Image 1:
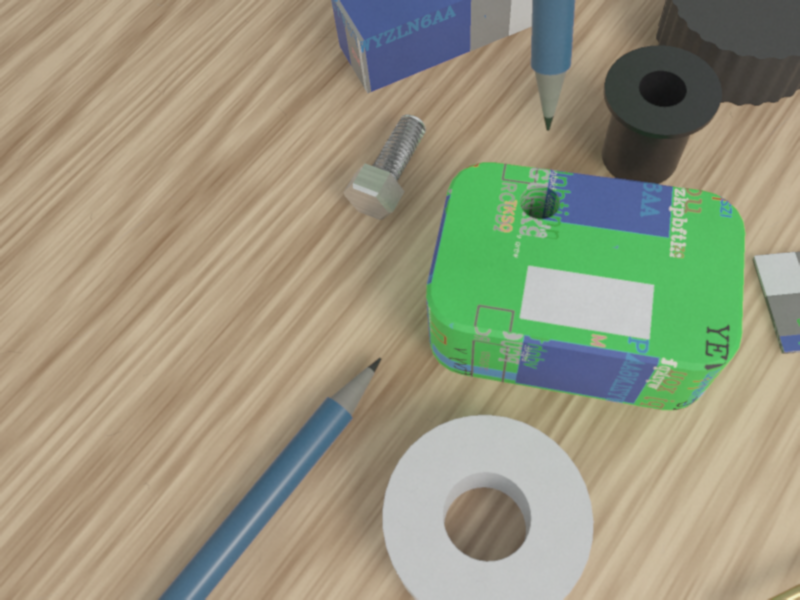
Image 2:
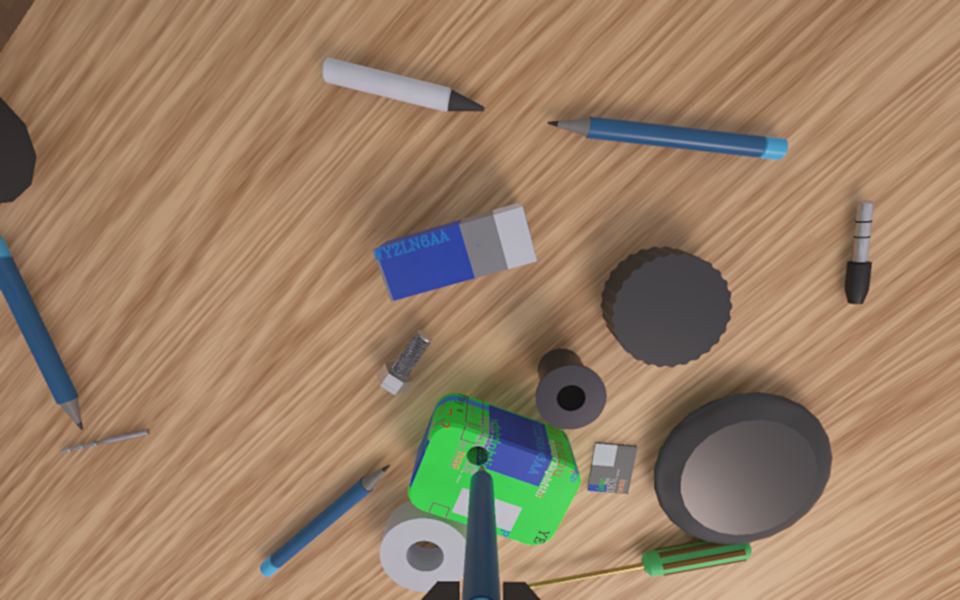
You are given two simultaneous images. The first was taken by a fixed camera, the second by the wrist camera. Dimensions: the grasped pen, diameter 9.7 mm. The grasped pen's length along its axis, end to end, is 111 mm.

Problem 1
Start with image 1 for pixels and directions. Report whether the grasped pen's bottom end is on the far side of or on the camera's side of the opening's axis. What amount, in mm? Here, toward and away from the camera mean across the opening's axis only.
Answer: Far side, 8.9 mm
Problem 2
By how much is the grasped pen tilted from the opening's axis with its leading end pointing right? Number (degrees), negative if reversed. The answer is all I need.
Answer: +6
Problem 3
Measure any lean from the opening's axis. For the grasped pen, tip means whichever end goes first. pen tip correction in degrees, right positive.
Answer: -6
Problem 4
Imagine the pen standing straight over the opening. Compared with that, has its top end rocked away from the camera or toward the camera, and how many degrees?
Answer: Away from the camera, 16 degrees.
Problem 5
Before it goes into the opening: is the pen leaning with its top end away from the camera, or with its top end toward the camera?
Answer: away
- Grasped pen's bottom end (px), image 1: (548, 129)
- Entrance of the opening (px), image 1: (539, 202)
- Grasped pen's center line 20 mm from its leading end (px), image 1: (551, 60)
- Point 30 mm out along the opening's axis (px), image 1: (551, 134)
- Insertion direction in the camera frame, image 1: [0.06, 0.44, 0.90]
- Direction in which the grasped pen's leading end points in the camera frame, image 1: [0.10, 0.68, 0.73]
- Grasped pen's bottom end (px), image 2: (481, 466)
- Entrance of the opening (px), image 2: (477, 455)
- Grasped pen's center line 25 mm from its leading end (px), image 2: (481, 488)
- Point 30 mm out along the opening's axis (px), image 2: (476, 497)
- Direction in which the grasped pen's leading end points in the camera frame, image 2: [0.01, 0.02, 1.00]
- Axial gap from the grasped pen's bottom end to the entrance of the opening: 20.5 mm
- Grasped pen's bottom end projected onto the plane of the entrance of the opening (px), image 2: (482, 440)
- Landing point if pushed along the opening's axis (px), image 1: (540, 175)
